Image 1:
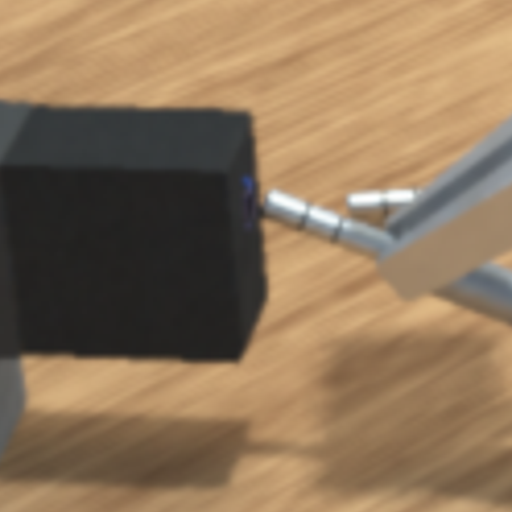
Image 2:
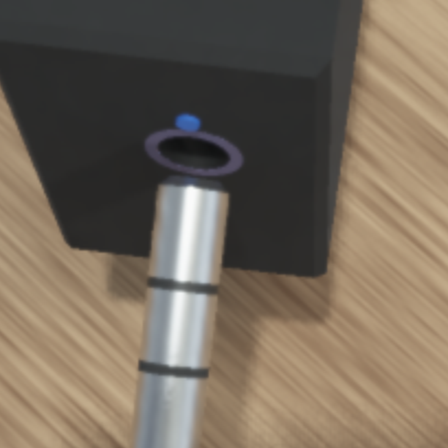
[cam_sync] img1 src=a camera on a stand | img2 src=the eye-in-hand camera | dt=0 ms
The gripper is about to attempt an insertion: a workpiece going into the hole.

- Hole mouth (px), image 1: (248,209)
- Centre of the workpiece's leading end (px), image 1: (263,201)
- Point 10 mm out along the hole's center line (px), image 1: (294,210)
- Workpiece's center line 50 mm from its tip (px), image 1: (481,286)
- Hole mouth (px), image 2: (193,152)
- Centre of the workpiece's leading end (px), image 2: (195,179)
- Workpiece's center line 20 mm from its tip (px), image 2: (169,401)
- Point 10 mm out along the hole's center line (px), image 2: (176,254)
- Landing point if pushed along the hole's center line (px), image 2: (200,146)
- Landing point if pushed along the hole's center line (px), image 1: (248,201)

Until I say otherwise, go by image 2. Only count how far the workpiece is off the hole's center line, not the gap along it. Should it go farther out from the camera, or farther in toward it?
Farther out from the camera, 1.6 mm.

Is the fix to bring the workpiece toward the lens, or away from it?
Away from the lens, 1.6 mm.

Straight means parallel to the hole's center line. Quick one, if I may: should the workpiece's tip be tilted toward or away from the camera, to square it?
Away

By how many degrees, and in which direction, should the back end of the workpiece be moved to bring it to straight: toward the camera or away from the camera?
22°, toward the camera

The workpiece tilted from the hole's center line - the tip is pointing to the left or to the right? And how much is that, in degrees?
Left, 3 deg

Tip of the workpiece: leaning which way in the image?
Left
